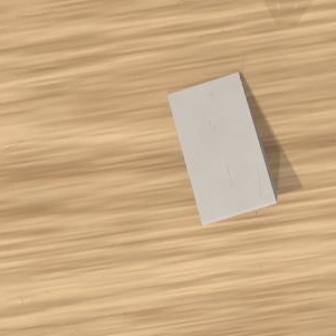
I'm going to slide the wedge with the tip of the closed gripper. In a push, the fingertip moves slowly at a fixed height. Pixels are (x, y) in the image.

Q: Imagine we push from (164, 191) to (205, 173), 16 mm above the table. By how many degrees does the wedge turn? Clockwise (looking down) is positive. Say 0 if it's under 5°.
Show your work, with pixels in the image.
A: In the image, it goes mostly right.
The center of mass is at (227, 163).
The push's line passes through the center of mass.
Pushing right, through the center of mass, slides it with almost no turn.
Answer: 0
